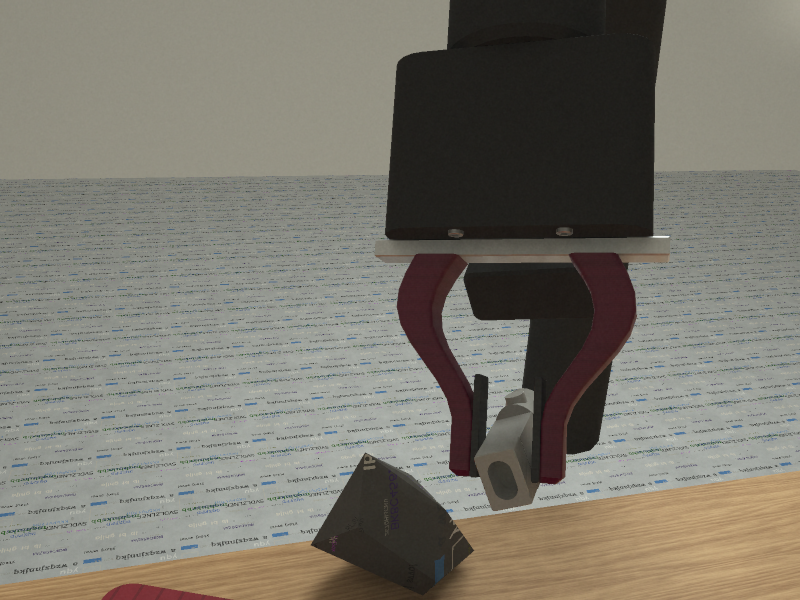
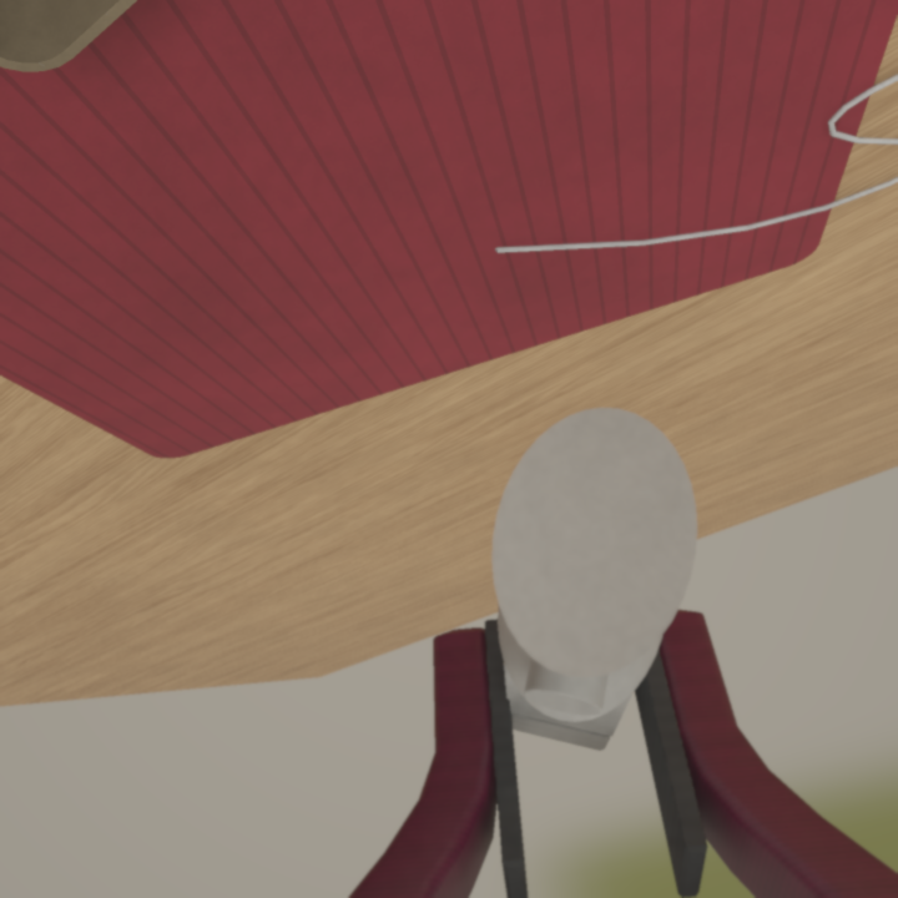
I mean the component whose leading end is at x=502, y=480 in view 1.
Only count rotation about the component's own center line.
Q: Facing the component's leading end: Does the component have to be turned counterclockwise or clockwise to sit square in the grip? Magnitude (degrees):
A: clockwise, 18°
